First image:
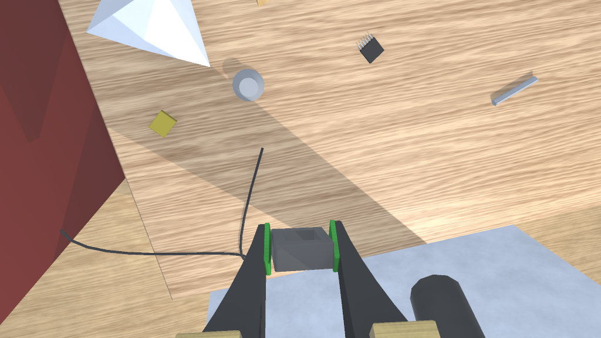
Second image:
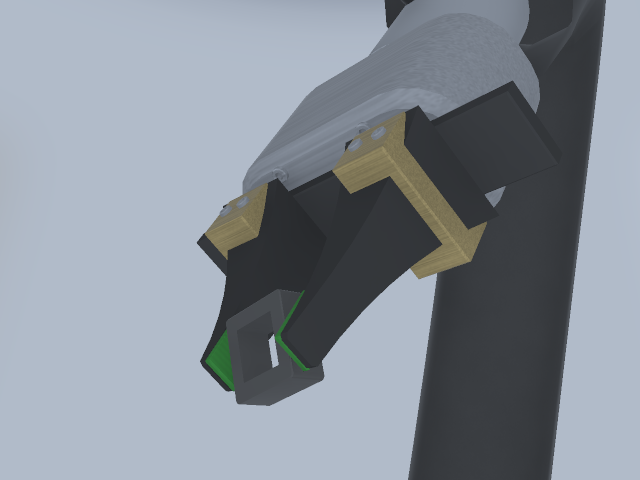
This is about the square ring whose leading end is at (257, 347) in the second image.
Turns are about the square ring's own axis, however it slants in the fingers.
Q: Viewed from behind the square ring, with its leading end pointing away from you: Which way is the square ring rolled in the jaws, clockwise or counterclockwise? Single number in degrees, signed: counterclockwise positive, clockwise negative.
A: -7
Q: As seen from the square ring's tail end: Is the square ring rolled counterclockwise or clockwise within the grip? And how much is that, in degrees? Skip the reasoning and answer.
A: Clockwise, 7°
